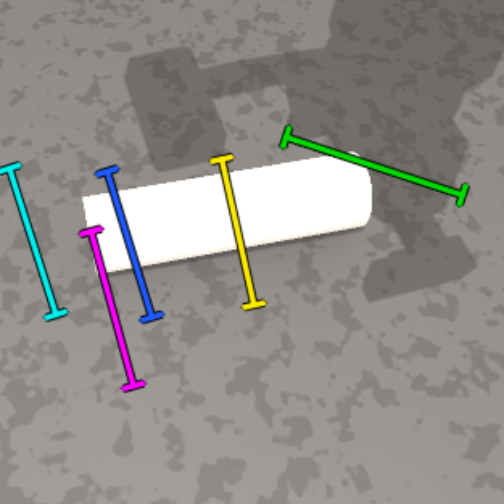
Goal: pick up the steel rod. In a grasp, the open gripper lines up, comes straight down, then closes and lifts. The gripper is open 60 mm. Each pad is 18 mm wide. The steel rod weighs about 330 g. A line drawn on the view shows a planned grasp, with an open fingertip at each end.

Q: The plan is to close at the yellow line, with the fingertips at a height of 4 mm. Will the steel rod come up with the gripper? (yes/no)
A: yes
